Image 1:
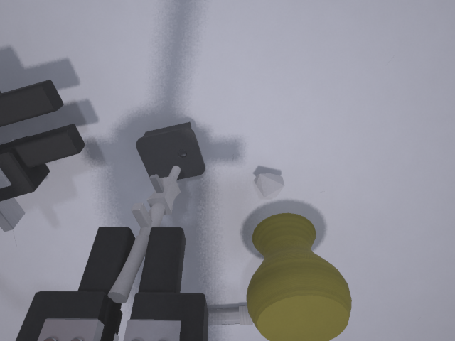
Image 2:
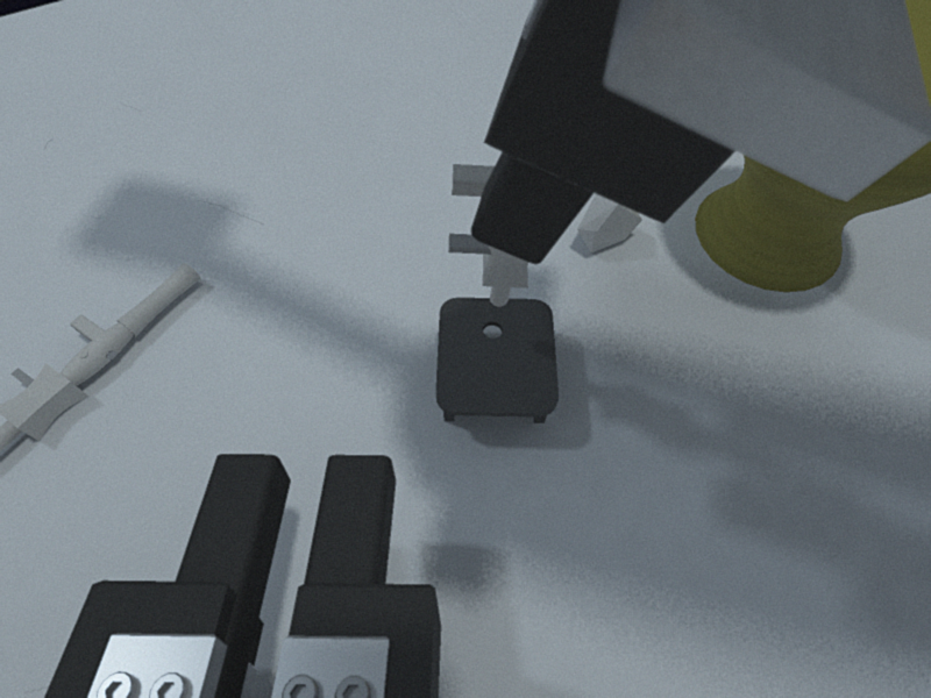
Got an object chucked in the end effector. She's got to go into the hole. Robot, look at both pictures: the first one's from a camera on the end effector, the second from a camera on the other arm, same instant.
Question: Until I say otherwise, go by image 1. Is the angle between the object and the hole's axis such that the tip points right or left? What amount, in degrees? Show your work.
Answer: Tip at (176, 169)
50 mm back along its center line: (145, 236)
If it were straight, that would be at (158, 231)
The difference has a component of 11.0 px left
At about 2.41 px/mm, that's 11.0 / 2.41 = 4.6 mm
Its tail end leans asin(4.6 / 50) = 5° that way, so its tip points right
Final answer: Right, 5°

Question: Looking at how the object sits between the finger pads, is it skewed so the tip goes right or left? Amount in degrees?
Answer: Right, 7°

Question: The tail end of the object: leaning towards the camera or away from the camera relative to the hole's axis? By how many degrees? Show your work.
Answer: If it were straight, the object would be seen about 33° from end-on
It's seen about 39° from end-on
Its tail end leans 39 - 33 = 6° away from the camera, so its tip points towards the camera
Final answer: Away, 6°

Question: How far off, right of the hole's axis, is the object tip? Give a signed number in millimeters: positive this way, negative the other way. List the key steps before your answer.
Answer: Tip at (176, 169), hole at (182, 153)
Gap along the axis ≈ 16.6 mm
Pushed straight in, it lands at (180, 155)
Its miss has a component of 0.9 px left
Scale that way ≈ 1.67 px/mm
Offset = 0.9 / 1.67 = 0.5 mm
Final answer: -0.5
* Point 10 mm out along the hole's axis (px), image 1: (179, 162)
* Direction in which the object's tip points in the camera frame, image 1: [0.14, -0.59, 0.80]
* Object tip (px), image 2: (498, 298)
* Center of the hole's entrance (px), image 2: (492, 329)
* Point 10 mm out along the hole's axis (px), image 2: (494, 309)
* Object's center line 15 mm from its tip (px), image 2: (505, 268)
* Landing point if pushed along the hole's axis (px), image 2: (495, 332)
